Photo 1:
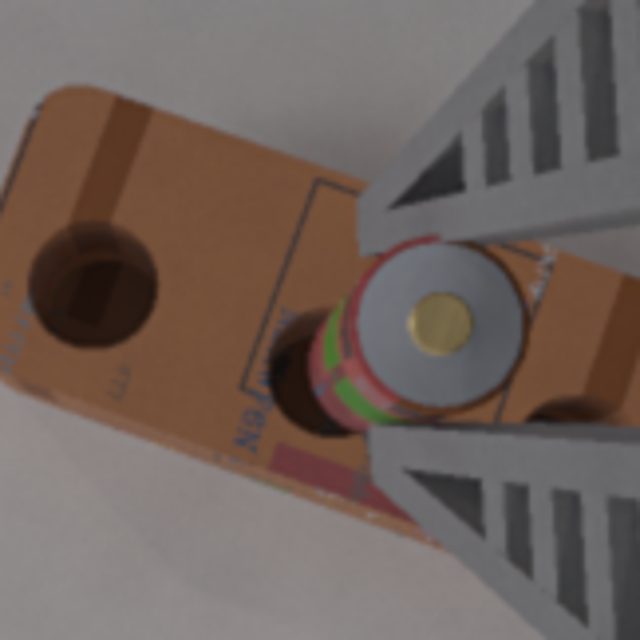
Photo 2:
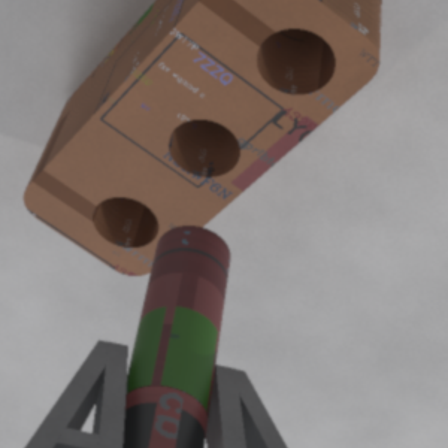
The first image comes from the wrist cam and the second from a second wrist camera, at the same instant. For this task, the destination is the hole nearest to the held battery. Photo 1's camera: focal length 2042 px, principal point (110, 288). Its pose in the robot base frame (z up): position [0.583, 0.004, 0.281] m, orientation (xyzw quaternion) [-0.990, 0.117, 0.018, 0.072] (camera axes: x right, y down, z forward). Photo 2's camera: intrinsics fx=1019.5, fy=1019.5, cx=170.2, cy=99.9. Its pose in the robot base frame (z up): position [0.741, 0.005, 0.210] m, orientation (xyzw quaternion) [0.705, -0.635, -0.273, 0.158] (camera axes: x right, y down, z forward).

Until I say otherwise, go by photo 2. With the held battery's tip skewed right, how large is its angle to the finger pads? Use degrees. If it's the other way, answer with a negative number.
4.1

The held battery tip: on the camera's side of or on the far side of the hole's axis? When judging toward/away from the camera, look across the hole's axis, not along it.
camera's side

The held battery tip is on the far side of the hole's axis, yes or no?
no

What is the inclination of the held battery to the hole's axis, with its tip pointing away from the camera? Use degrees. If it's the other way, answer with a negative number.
0.8

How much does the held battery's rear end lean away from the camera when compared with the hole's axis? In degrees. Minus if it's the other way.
-0.8

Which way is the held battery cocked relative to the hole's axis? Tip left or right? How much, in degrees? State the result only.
left, 2.2 deg

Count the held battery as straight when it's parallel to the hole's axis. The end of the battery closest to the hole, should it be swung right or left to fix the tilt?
It should be swung right.
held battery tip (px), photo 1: (379, 365)
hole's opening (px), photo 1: (332, 372)
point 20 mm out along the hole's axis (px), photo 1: (342, 354)
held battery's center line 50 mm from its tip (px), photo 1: (440, 324)
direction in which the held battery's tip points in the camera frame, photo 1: [0.03, 0.10, 0.99]
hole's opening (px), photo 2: (204, 148)
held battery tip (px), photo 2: (193, 252)
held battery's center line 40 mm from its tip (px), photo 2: (161, 426)
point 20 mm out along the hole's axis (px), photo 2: (188, 208)
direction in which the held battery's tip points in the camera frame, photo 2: [0.14, -0.57, 0.81]
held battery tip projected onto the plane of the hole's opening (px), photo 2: (219, 143)
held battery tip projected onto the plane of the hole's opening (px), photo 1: (356, 394)
